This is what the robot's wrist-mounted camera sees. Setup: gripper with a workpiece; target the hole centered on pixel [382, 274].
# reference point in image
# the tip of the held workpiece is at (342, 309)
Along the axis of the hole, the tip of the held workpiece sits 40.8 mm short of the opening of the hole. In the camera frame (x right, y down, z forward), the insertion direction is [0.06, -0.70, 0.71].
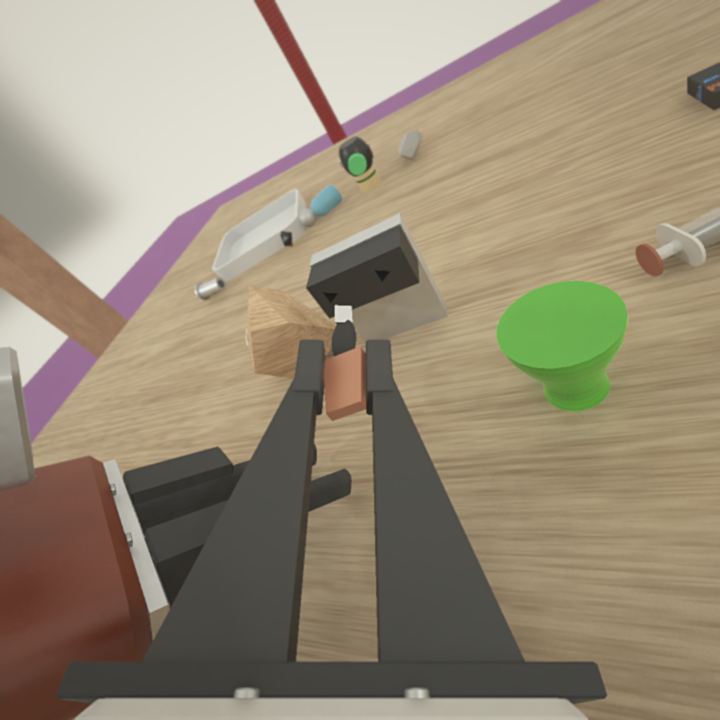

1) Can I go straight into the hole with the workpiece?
Not yet. Tilt the workpiece's back end 6° left and 4° away from the camera, pivoting on its tip. Turn it 4° counterclockwise, as seen from its back end. Move the workpiece 18 mm right and 7 mm away from the camera. Then guide it straight in.
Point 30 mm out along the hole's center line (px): (381, 309)
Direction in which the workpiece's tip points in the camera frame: [-0.05, -0.66, 0.75]
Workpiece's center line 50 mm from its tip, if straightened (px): (330, 395)
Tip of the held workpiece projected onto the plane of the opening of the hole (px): (349, 260)
